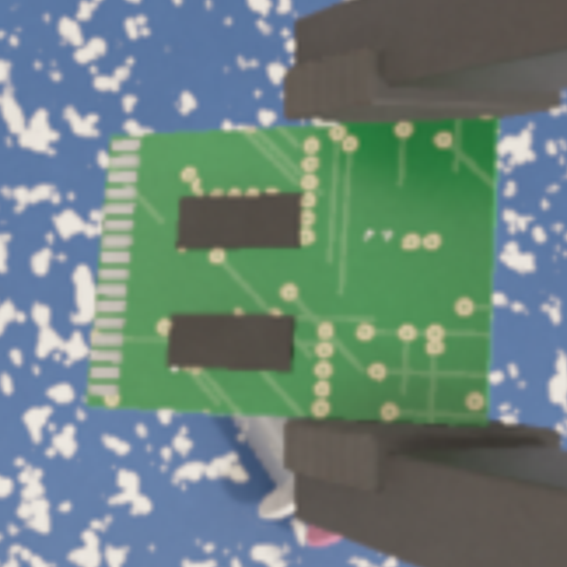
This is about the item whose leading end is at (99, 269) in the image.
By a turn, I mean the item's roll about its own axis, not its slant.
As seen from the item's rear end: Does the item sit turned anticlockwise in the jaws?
No
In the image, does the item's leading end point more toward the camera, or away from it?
Away
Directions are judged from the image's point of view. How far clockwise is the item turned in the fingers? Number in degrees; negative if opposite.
13.4
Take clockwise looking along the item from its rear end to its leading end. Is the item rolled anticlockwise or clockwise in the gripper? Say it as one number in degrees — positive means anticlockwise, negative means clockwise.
-13.4
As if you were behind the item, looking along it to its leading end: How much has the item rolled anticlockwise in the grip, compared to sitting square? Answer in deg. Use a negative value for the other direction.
-13.4
